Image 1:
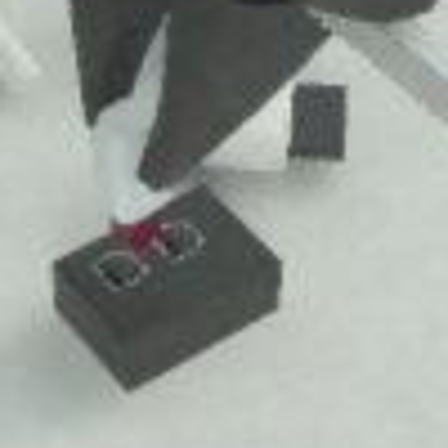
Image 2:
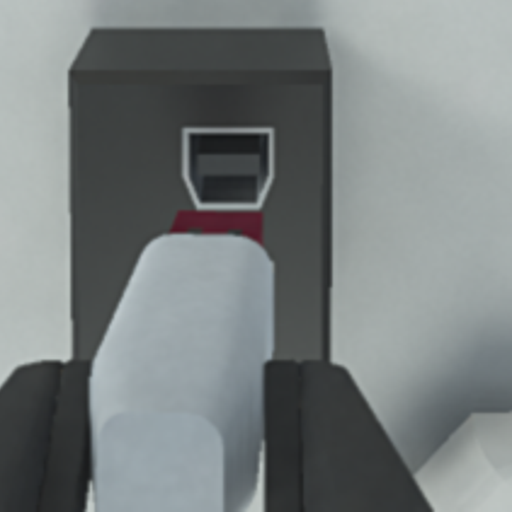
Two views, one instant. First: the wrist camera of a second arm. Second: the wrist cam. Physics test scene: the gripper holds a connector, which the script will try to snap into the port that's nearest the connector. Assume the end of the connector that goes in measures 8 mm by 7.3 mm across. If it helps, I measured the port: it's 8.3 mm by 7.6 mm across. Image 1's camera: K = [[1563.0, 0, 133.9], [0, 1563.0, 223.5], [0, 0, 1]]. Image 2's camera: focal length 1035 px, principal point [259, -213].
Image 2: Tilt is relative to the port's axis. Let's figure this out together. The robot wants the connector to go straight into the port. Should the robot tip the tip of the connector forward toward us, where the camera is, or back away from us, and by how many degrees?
Forward toward us, 6 degrees.
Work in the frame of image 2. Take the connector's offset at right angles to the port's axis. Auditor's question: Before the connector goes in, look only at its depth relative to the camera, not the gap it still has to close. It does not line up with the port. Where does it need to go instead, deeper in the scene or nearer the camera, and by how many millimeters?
Nearer the camera, 3.9 mm
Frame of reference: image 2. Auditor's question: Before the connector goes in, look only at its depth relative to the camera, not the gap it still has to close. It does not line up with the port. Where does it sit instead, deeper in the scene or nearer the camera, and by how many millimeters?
Deeper in the scene, 3.9 mm
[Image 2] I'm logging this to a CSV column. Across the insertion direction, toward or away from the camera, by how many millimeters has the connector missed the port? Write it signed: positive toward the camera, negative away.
-3.9
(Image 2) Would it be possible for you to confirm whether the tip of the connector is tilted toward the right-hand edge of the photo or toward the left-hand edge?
It is tilted toward the right-hand edge.
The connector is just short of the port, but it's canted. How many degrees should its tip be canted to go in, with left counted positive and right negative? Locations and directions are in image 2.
+4°
